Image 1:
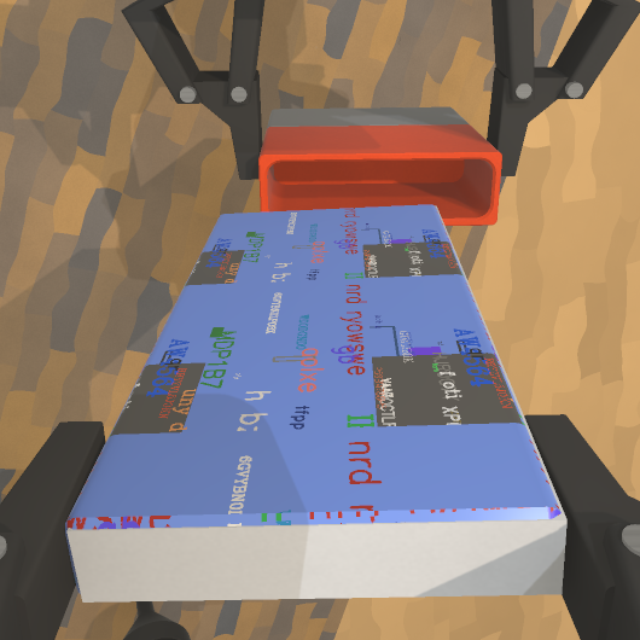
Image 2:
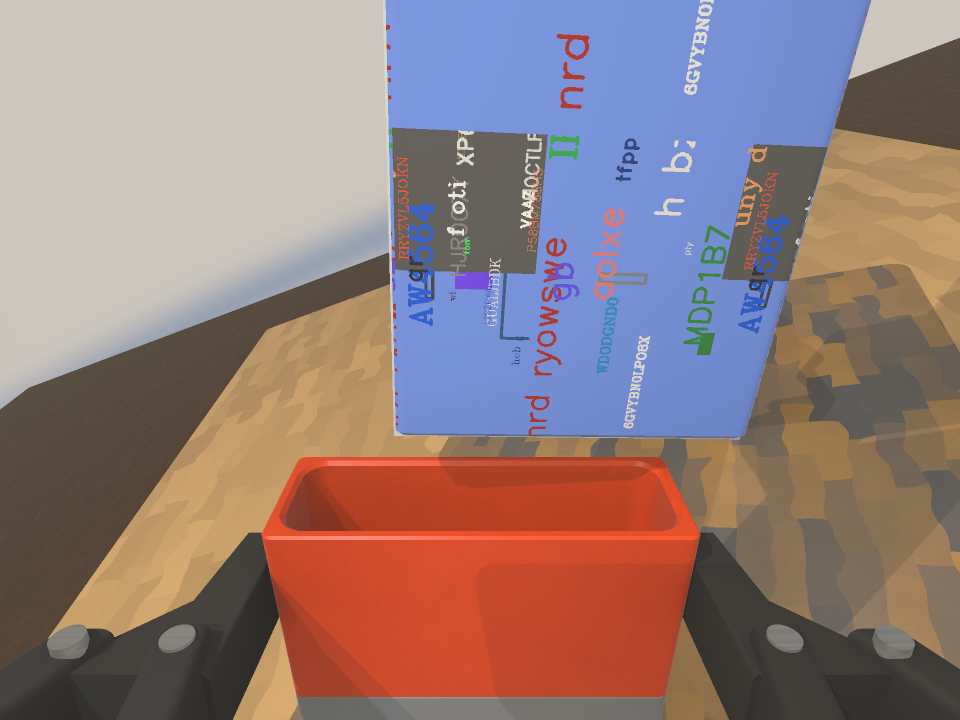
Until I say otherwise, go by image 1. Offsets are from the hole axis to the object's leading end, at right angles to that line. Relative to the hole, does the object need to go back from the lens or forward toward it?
Forward toward the lens, 5 mm.

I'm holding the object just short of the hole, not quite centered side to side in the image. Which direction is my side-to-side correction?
Rightward.

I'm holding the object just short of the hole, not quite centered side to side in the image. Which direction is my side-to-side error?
Leftward.

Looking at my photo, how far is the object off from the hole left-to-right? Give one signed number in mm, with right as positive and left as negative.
-18 mm

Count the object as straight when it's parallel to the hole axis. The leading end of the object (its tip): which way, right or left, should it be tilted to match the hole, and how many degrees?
Left, 2°

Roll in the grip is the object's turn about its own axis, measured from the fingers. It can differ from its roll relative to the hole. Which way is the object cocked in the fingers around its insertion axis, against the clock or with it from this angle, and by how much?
Against the clock, 3°

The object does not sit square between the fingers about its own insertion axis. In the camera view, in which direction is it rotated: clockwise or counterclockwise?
Counterclockwise

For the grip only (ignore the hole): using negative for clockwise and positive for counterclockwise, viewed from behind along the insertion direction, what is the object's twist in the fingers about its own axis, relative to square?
3°

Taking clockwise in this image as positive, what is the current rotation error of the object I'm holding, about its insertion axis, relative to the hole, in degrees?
-3°

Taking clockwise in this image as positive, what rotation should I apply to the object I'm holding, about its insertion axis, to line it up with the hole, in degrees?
+3°
